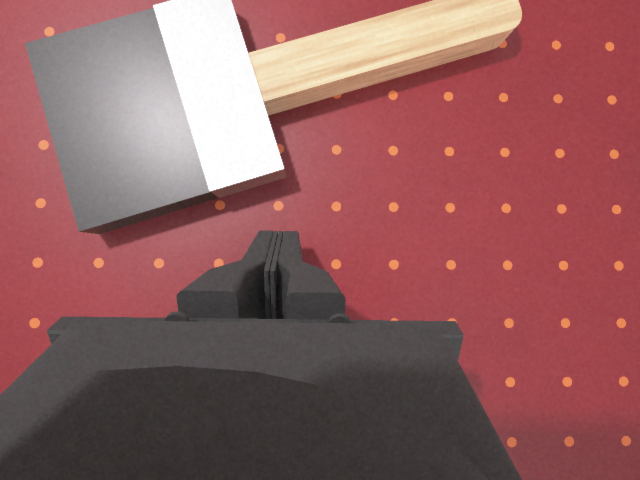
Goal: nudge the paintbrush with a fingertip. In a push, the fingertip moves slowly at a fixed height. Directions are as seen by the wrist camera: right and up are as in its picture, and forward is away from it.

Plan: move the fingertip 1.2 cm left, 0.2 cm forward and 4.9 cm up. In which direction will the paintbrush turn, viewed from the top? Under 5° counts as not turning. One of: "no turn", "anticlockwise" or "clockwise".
no turn

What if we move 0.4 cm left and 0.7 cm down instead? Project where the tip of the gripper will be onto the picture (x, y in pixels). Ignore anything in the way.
[268, 280]
